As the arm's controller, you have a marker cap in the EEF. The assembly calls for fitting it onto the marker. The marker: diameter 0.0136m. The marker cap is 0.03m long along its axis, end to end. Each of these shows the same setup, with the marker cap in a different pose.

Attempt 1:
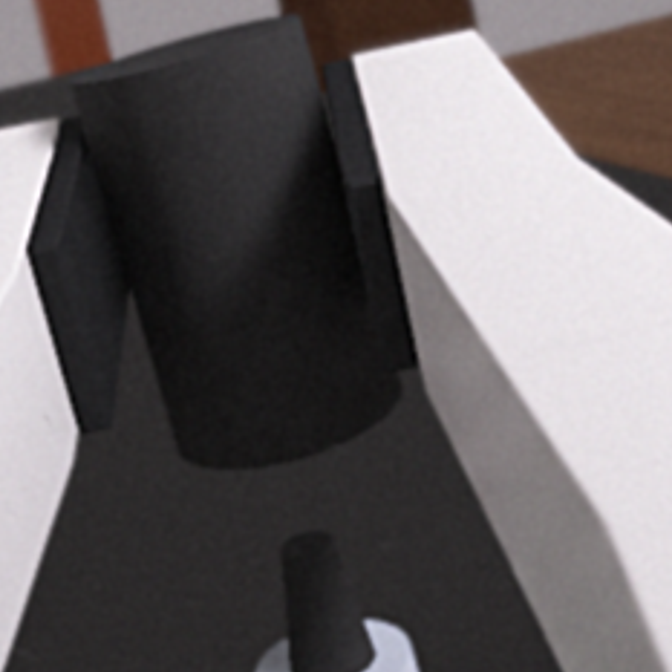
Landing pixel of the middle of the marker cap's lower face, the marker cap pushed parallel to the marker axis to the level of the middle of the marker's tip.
[314, 528]

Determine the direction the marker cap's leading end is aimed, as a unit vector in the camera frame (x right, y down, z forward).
[0.27, 0.96, 0.09]

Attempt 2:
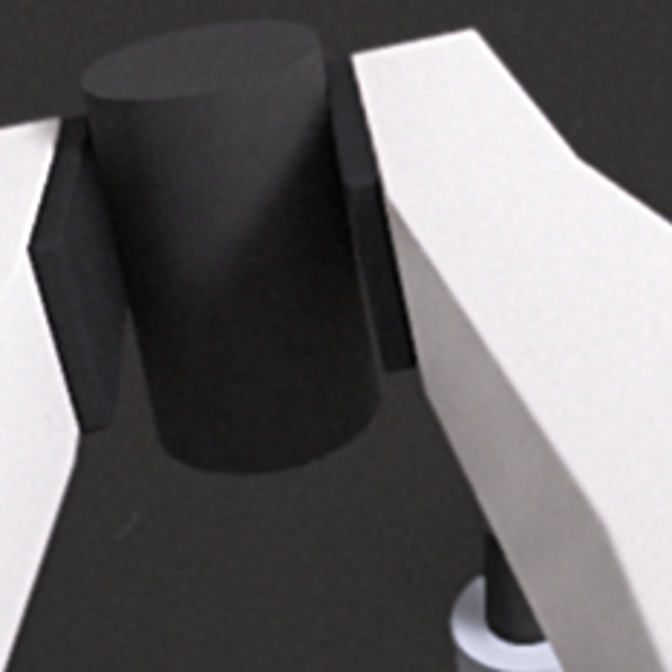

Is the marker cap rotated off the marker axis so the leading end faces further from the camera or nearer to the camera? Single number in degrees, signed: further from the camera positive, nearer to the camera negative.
-4.5

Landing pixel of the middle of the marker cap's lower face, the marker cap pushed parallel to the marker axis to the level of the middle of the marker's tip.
[298, 531]

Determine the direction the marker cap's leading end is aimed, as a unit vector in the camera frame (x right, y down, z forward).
[0.18, 0.95, 0.25]

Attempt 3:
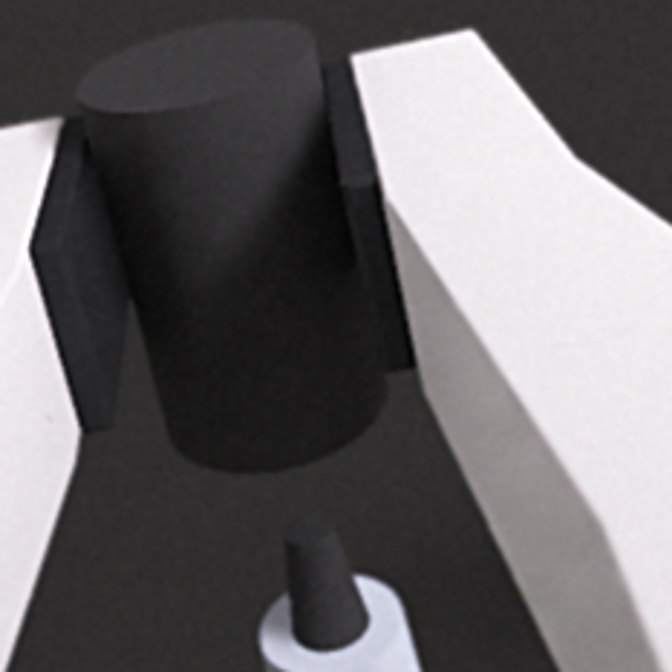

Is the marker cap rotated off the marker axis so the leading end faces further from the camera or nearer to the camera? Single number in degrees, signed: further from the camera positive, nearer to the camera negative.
0.0

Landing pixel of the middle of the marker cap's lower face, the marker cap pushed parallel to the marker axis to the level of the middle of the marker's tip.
[307, 529]

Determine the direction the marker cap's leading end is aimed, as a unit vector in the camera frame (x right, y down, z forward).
[0.22, 0.93, 0.29]

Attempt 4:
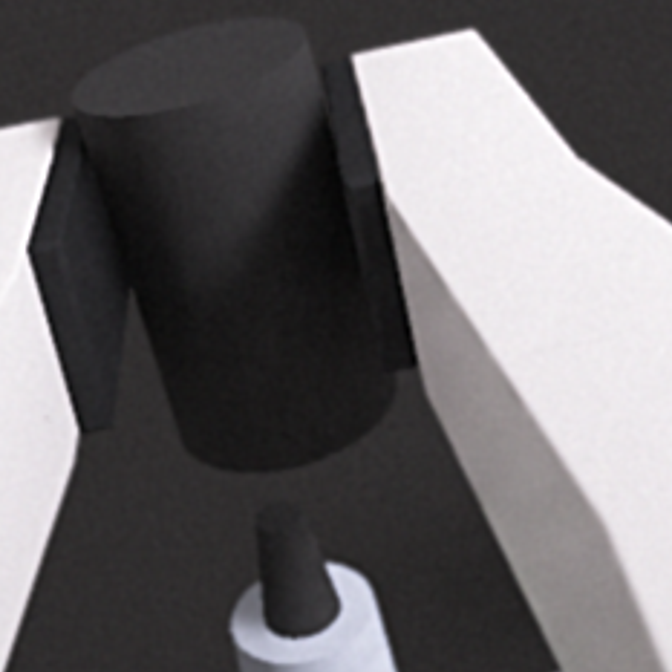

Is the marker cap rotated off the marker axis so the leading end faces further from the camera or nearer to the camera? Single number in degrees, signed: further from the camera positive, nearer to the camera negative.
-0.4

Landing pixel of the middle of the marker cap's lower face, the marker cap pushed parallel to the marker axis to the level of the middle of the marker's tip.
[314, 513]

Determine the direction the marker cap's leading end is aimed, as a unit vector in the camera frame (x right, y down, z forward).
[0.26, 0.92, 0.29]
